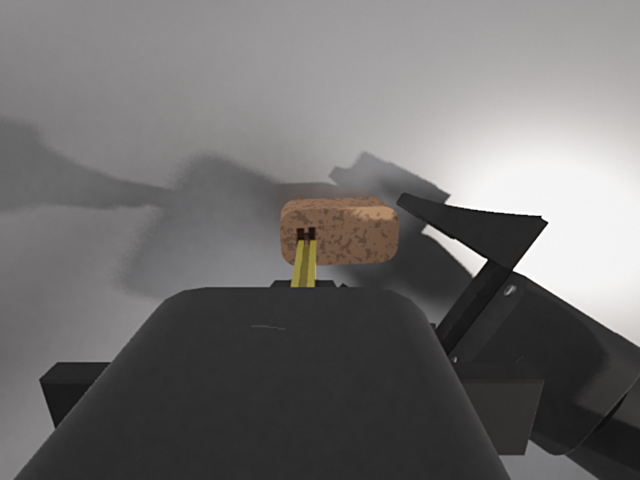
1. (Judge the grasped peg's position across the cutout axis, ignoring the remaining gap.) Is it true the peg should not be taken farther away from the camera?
Yes
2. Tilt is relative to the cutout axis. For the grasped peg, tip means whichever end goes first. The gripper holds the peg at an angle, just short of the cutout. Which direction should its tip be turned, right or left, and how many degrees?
Left, 5 degrees
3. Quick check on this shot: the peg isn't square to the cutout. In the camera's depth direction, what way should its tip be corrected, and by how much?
Away from the camera, 2°
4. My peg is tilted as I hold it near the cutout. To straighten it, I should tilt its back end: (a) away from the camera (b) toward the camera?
b
